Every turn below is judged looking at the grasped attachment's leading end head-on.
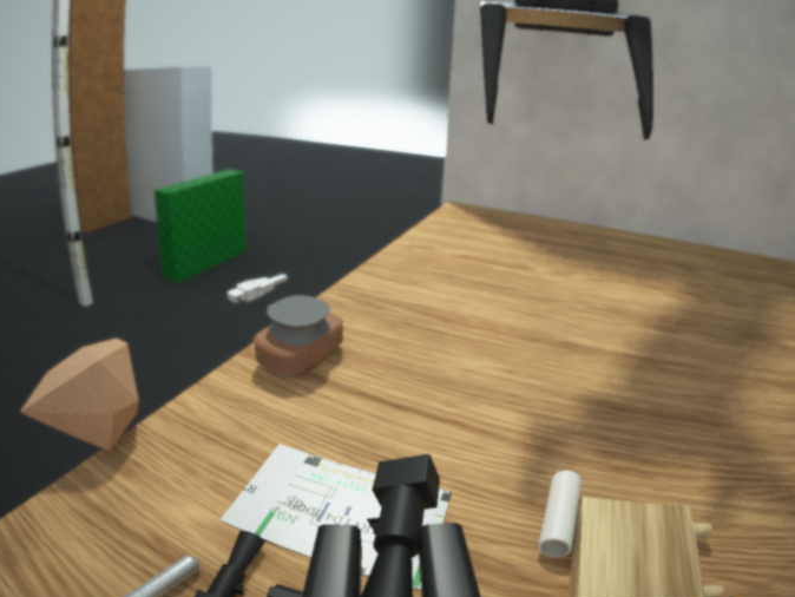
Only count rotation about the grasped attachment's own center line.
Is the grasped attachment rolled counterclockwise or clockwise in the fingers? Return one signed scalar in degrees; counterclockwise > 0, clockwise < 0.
-19
